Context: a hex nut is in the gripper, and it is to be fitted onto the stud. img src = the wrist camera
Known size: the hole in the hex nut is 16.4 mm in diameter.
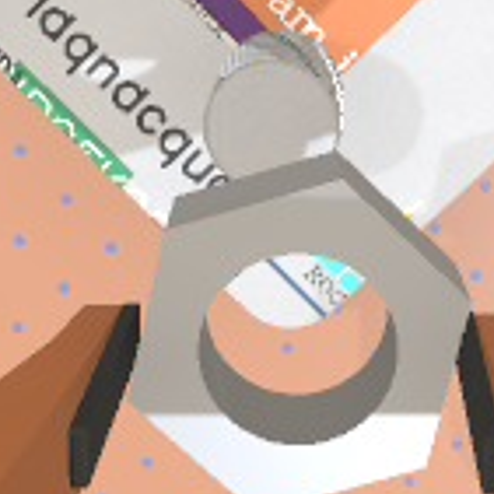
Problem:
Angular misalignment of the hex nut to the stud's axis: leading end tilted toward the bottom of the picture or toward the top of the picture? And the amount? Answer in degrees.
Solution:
down, 1°

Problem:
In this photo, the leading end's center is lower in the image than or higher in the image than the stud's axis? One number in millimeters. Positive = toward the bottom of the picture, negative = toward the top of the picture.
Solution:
+8.5

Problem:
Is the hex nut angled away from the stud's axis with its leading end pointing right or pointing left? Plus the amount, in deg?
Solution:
left, 2°

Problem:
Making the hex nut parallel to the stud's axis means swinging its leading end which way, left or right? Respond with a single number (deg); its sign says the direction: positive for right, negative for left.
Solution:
+2

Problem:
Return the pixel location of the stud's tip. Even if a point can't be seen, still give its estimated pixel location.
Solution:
[271, 128]

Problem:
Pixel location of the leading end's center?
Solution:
[296, 307]

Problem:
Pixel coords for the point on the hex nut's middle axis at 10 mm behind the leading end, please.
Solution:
[297, 339]

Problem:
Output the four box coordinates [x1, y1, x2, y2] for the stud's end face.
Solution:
[208, 64, 335, 191]

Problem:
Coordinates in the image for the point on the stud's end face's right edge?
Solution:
[336, 128]

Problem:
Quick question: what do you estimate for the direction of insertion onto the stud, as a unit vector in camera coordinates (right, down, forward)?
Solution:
[0.00, -0.32, 0.95]

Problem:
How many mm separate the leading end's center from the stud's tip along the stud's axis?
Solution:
Hard to tell from nearly end-on: probably 35 to 54 mm. A side view would help.

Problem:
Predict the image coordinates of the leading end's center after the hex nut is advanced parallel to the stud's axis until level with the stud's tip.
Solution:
[306, 201]
